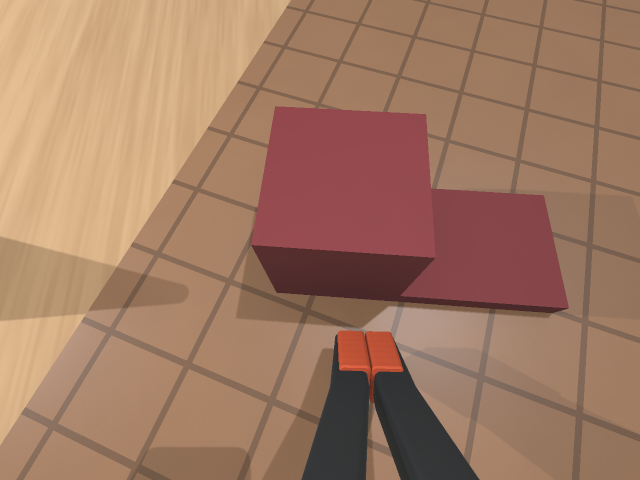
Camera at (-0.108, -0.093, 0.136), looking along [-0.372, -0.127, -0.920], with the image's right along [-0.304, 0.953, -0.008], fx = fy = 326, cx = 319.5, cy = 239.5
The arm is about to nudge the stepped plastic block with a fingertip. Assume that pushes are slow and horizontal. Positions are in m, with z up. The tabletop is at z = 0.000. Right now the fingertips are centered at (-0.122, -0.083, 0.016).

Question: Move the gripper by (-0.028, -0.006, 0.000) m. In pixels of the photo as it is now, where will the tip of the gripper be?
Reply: (366, 270)

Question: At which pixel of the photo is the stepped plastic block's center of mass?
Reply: (369, 221)

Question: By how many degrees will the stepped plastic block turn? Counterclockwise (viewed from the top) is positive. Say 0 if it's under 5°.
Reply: 0
